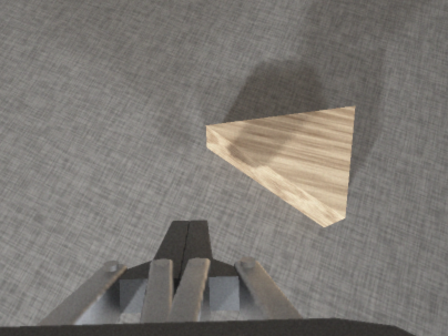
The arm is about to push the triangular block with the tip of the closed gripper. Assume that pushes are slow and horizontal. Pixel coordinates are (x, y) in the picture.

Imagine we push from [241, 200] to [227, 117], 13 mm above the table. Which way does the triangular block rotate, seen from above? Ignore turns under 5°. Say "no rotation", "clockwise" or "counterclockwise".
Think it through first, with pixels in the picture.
In the picture, it goes mostly up.
The center of mass is at [293, 157].
The push's line passes left of the center of mass.
Pushing up, left of the center of mass, turns it clockwise.
Answer: clockwise
